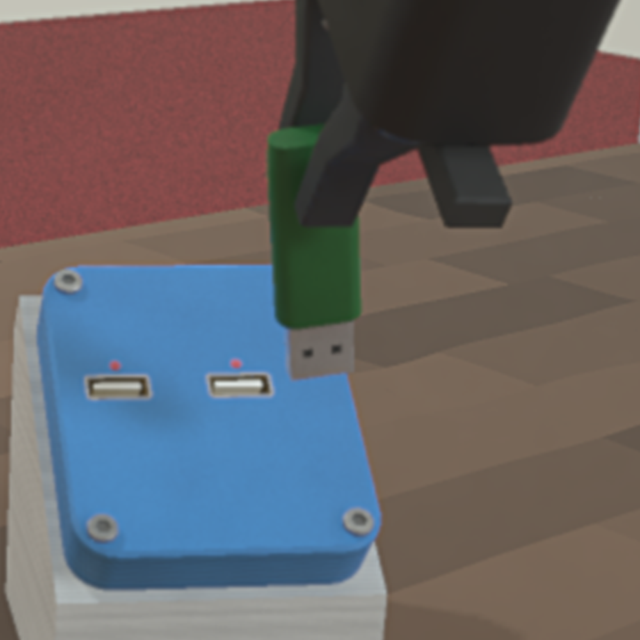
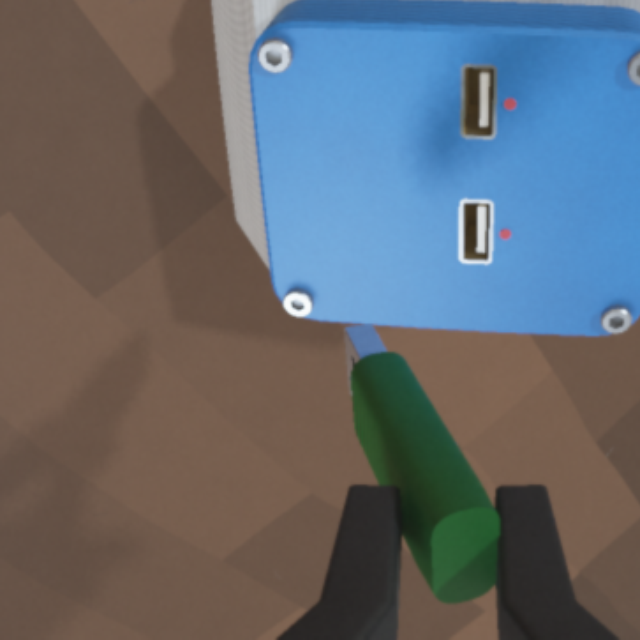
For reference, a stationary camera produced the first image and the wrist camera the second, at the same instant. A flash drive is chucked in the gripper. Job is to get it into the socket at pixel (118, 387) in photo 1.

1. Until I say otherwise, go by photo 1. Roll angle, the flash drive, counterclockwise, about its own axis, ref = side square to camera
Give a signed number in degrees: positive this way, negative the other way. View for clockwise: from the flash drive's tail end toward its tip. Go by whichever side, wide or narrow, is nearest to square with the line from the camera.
12
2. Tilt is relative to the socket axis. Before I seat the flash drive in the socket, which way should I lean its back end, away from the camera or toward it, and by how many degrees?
Toward the camera, by 19 degrees.
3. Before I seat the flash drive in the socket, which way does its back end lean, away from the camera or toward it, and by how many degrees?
Away from the camera, by 19 degrees.
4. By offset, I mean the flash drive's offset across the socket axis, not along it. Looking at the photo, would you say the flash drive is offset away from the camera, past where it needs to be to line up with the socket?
No
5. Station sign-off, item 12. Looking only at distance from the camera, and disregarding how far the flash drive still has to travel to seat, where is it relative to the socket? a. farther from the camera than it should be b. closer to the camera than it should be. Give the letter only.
b
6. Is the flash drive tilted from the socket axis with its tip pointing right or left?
right
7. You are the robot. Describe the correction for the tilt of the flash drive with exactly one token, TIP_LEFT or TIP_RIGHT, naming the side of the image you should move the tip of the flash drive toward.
TIP_LEFT
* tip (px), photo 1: (320, 371)
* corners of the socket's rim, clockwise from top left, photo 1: (86, 378), (146, 377), (149, 396), (89, 397)
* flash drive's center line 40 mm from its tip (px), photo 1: (312, 179)
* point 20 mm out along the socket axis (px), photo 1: (133, 327)
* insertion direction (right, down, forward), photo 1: [-0.08, 0.60, 0.80]
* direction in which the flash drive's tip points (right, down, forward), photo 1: [0.13, 0.86, 0.49]
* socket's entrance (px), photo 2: (478, 102)
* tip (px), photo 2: (359, 357)
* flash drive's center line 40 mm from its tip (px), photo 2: (441, 513)
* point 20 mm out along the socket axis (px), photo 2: (470, 159)
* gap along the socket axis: 27.5 mm
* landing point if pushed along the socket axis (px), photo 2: (385, 260)
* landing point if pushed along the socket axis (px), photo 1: (288, 452)
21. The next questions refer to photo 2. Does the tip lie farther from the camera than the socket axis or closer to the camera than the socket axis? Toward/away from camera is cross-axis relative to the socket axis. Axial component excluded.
farther
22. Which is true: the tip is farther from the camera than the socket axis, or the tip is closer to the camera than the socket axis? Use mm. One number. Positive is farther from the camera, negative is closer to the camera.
35.0
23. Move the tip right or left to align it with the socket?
right
